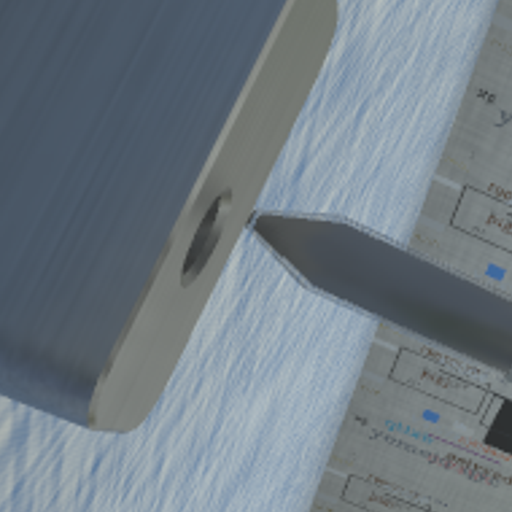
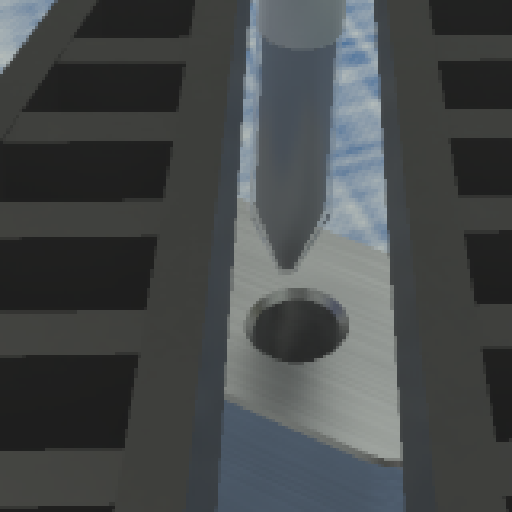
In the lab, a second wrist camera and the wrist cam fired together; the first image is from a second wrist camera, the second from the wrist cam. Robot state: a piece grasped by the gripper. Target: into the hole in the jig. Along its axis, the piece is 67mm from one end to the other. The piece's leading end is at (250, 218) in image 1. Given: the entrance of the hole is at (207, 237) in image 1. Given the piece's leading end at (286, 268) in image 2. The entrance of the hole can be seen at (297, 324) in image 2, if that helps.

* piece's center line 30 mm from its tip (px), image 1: (496, 331)
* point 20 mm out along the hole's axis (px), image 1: (383, 313)
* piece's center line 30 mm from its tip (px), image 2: (299, 50)
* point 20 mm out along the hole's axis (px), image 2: (301, 180)
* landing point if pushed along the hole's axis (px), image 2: (286, 283)
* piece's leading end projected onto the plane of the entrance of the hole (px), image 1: (231, 210)

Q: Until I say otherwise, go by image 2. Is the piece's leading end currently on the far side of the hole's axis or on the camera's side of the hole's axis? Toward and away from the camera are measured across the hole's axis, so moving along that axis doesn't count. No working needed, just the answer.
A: far side

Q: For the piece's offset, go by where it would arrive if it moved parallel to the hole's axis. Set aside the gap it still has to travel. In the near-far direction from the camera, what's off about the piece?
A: It's too far from the camera.

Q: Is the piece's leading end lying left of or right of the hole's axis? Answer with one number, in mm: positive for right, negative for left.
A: -1.4

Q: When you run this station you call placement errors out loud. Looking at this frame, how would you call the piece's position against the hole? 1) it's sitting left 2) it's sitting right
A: 1

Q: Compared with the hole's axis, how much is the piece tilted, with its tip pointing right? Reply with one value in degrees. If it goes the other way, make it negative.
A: -2

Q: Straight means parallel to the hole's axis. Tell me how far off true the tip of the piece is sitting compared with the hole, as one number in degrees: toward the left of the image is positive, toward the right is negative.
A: 2°
